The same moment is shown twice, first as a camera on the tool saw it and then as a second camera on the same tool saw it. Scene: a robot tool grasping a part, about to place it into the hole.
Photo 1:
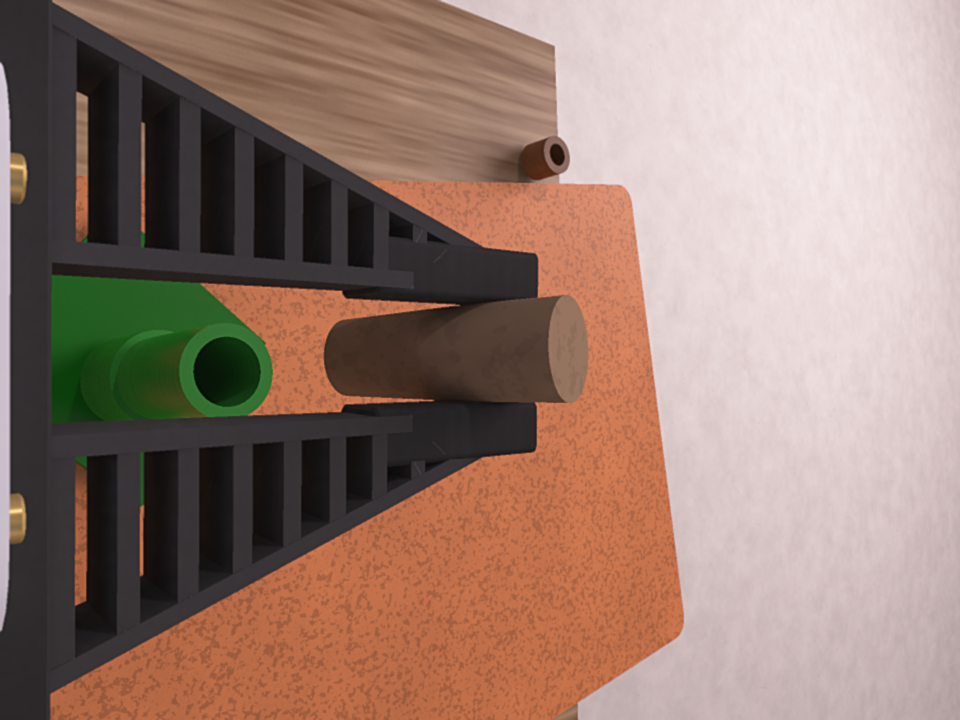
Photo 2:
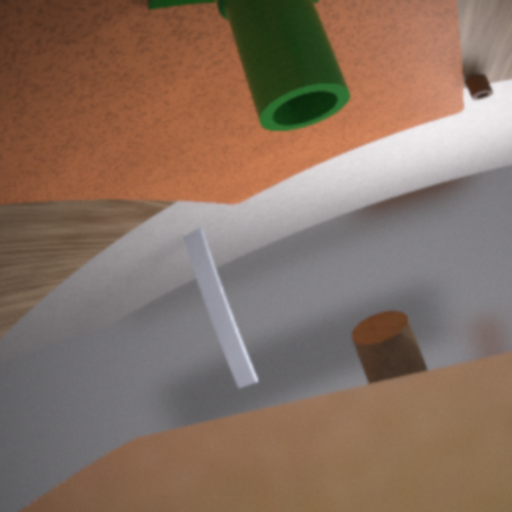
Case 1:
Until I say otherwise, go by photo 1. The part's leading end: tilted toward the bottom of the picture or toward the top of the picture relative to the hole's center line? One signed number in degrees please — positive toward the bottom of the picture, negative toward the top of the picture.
-3

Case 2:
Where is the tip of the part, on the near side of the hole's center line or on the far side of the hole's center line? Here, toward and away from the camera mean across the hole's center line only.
Near side

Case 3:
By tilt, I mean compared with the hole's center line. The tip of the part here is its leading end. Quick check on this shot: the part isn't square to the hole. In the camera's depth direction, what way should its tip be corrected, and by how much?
Away from the camera, 20°

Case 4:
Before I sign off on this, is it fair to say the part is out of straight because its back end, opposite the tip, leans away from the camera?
Yes
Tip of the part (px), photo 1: (348, 357)
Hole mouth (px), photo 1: (228, 371)
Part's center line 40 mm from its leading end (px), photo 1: (538, 350)
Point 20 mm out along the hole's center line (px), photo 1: (264, 368)
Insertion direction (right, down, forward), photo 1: [-0.67, 0.05, 0.74]
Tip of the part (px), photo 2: (379, 326)
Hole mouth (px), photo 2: (305, 108)
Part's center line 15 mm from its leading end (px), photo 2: (396, 372)
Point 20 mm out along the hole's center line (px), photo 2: (327, 173)
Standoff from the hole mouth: 61.8 mm
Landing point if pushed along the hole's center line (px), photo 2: (302, 104)
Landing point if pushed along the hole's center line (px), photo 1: (214, 370)
